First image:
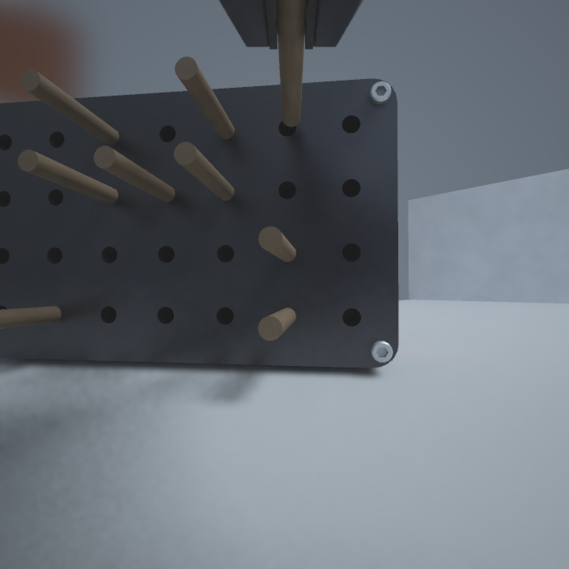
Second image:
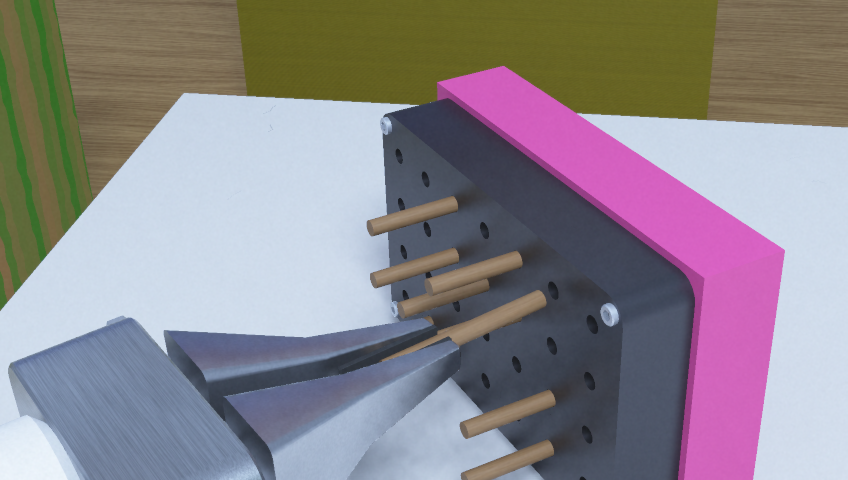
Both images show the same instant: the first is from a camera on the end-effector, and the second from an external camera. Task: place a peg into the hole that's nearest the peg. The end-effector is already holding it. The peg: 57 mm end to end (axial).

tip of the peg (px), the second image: x=540, y=298
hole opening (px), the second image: x=553, y=290
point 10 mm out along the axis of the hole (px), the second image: x=525, y=299
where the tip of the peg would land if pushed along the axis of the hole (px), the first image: x=293, y=126

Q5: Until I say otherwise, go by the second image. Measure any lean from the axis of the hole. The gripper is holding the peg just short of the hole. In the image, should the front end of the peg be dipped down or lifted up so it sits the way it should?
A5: down

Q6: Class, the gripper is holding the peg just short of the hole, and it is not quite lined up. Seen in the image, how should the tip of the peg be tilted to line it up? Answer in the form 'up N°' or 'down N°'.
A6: down 5°
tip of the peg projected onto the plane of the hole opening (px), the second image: x=556, y=293
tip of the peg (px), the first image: x=291, y=117
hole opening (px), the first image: x=287, y=127

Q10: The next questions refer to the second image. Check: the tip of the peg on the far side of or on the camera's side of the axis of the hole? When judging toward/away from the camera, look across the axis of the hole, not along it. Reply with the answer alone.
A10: camera's side
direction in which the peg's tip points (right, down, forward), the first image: [0.00, 0.00, 1.00]
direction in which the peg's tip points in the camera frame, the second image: [0.83, -0.33, 0.45]
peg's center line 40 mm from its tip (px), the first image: x=291, y=18

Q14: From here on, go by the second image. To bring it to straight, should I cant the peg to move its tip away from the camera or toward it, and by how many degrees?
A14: Tip toward the camera, 4°

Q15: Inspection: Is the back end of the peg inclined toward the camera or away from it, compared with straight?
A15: The back end is inclined 4° toward the camera.
